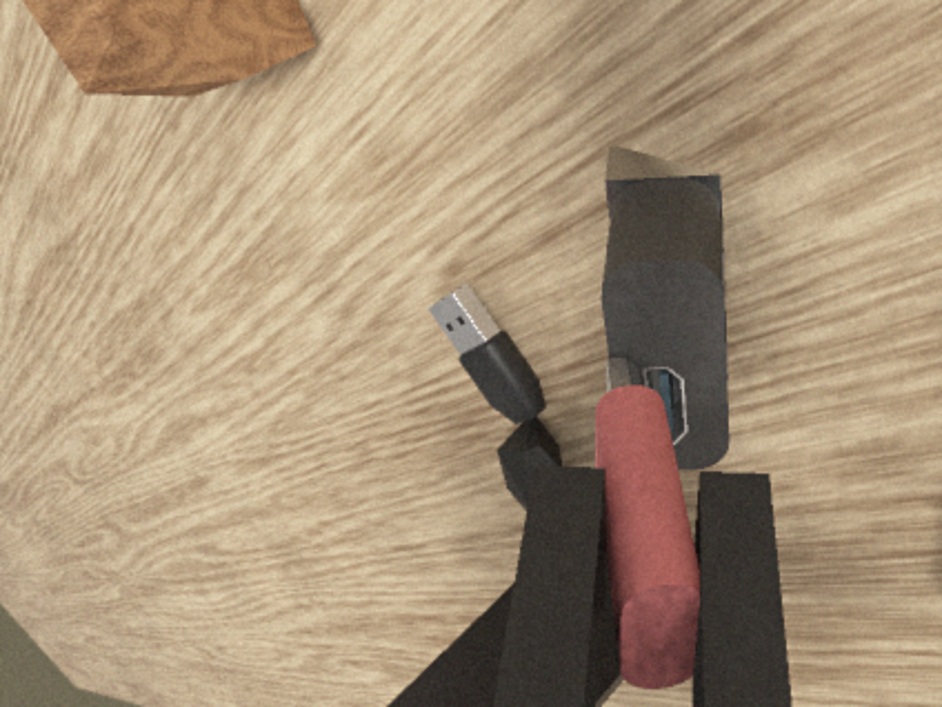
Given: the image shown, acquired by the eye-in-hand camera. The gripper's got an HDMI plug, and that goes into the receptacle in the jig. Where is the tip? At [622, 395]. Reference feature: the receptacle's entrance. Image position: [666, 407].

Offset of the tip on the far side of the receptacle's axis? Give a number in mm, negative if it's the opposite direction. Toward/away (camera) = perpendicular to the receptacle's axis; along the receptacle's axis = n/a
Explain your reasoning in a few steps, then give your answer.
Tip at [622, 395], receptacle at [666, 407]
Gap along the axis ≈ 1.7 mm
Pushed straight in, it lands at [622, 387]
Its miss has a component of 17.0 px towards the camera
Scale that way ≈ 5.22 px/mm
Offset = 17.0 / 5.22 = 3.3 mm
So: -3.3

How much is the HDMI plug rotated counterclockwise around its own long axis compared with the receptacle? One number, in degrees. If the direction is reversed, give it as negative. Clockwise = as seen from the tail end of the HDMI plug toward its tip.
-6

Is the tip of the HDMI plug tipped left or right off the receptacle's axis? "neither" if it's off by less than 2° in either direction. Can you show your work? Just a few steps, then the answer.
Tip at [622, 395]
30 mm back along its center line: [647, 550]
If it were straight, that would be at [609, 551]
The difference has a component of 38.0 px right
At about 8.19 px/mm, that's 38.0 / 8.19 = 4.6 mm
Its tail end leans asin(4.6 / 30) = 9° that way, so its tip points left
So: Left
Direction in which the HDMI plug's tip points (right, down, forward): [-0.15, -0.64, 0.75]
